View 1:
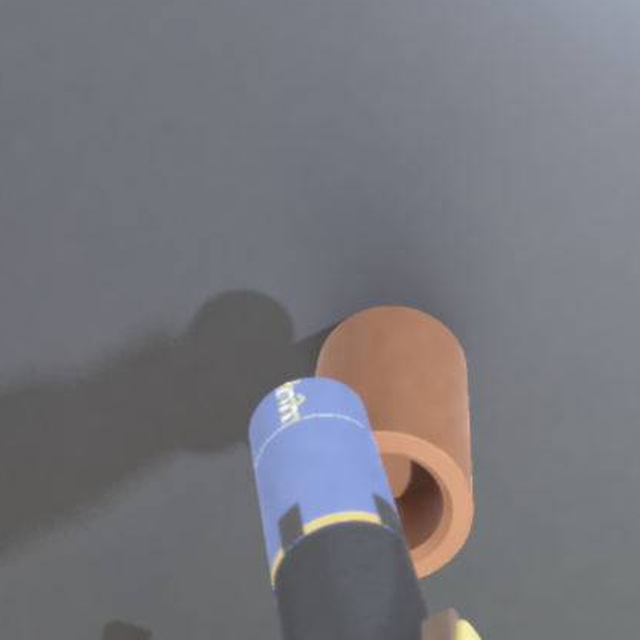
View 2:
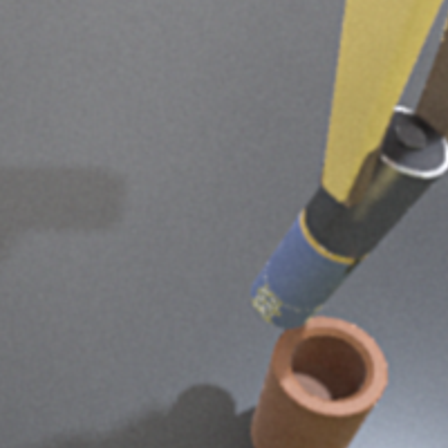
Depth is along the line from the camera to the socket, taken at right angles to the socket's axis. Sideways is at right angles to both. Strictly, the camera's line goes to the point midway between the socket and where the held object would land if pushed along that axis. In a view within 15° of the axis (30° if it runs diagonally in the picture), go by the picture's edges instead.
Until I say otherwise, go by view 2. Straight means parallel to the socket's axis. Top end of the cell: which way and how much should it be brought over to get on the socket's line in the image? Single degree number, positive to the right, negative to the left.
-14°
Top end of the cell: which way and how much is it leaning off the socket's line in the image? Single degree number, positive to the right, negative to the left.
14°
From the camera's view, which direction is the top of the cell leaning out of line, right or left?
Right
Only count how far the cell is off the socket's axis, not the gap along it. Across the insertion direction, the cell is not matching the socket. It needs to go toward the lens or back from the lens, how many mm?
Toward the lens, 14.0 mm.
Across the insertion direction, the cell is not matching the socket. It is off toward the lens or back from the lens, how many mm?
Back from the lens, 14.0 mm.
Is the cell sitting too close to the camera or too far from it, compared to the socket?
Too far
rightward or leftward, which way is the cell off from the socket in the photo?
leftward
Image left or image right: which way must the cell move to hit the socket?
Image right
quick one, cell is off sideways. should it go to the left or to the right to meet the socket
to the right
